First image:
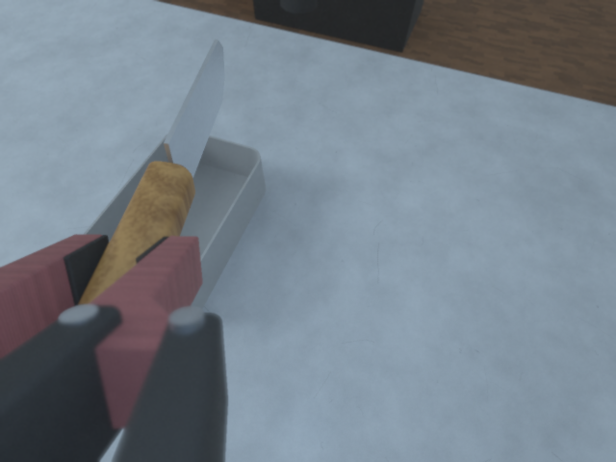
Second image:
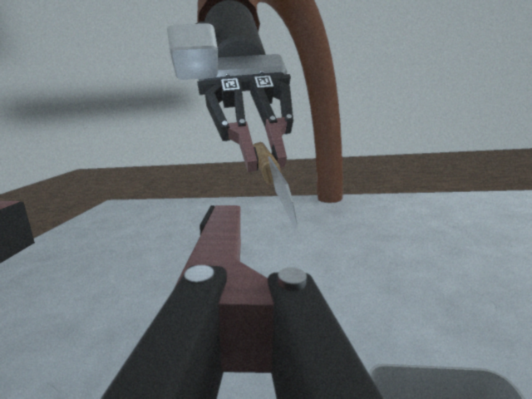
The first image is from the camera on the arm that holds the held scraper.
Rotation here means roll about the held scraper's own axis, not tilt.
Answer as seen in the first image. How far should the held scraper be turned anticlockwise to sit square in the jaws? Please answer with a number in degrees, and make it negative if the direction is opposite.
9
